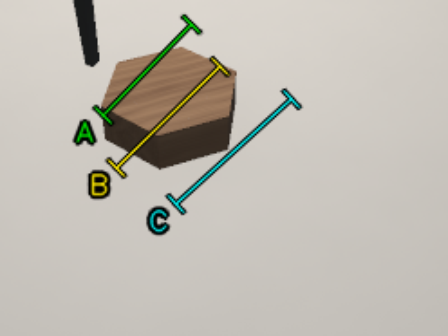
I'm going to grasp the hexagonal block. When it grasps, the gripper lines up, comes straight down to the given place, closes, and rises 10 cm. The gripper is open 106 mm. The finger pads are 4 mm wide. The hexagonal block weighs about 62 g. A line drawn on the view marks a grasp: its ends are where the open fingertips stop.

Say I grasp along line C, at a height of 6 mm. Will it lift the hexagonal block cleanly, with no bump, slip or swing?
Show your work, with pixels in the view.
Open fingertips: (175, 203) and (291, 99)
Way in: clear.
Between the pads: nothing. They close 5 mm to the side of it.
Answer: No
